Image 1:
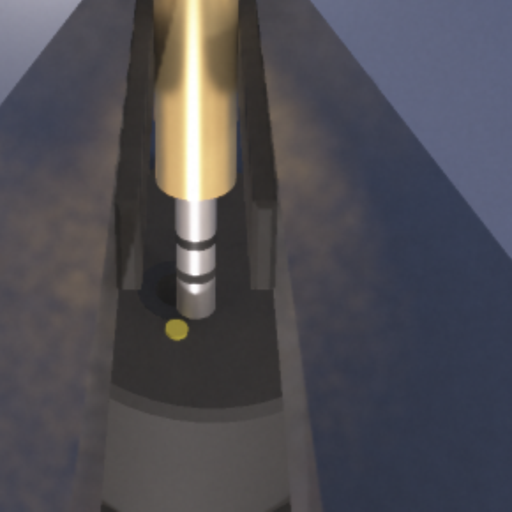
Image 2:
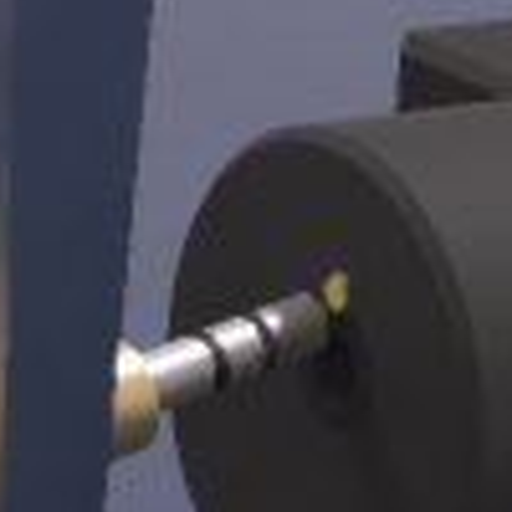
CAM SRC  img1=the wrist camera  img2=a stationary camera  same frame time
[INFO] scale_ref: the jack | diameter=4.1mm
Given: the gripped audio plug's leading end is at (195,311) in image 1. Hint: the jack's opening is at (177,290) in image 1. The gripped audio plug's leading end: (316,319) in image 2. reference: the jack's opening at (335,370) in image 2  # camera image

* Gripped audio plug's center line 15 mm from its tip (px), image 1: (195,168)
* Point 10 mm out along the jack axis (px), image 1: (186,210)
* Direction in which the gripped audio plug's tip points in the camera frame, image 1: [0.00, 0.92, 0.39]
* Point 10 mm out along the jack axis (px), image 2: (187,393)
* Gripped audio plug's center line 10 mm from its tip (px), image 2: (177,372)
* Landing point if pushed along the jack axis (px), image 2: (322,318)
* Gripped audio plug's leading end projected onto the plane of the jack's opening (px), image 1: (195,313)
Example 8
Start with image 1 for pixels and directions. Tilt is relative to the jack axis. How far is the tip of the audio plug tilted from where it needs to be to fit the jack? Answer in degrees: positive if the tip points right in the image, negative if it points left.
+6°
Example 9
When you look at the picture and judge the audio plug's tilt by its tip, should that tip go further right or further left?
The tip should go further left.
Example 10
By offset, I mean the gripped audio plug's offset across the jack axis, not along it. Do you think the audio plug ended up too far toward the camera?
Yes
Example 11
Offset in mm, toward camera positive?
2.6 mm
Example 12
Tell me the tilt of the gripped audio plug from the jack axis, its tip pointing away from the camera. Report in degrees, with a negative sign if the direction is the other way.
-9
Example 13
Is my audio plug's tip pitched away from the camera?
No.
